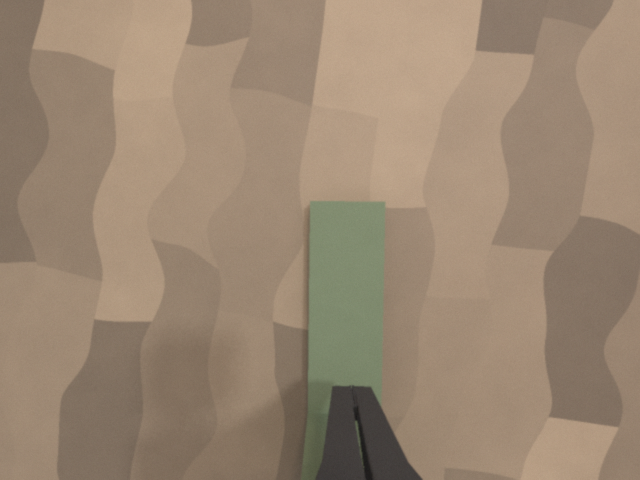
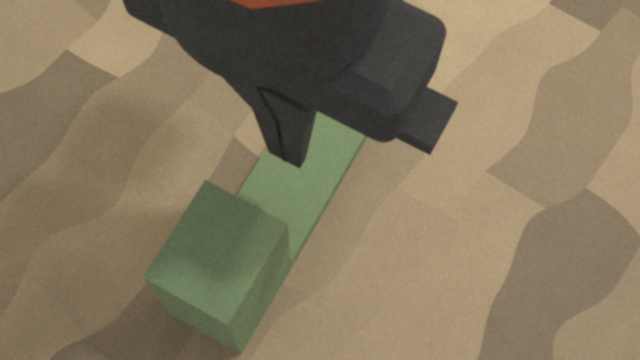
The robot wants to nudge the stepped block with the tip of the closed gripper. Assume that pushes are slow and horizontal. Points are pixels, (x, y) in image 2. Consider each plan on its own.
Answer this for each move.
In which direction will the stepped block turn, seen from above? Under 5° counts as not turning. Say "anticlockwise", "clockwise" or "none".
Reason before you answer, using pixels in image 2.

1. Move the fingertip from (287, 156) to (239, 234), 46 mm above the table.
Center of mass: (251, 235)
The line of the push goes through the center of mass.
That leaves almost no lever to turn it.
Answer: none

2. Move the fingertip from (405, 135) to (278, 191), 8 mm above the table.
Center of mass: (251, 235)
Looking along the push, its line passes 18 mm right of the center of mass.
Pushing on the right turns it counterclockwise.
Answer: anticlockwise

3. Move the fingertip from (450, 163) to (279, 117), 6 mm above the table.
Center of mass: (251, 235)
Looking along the push, its line passes 62 mm right of the center of mass.
Pushing on the right turns it counterclockwise.
Answer: anticlockwise

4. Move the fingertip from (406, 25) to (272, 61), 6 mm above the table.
Center of mass: (251, 235)
Looking along the push, its line passes 84 mm right of the center of mass.
Pushing on the right turns it counterclockwise.
Answer: anticlockwise
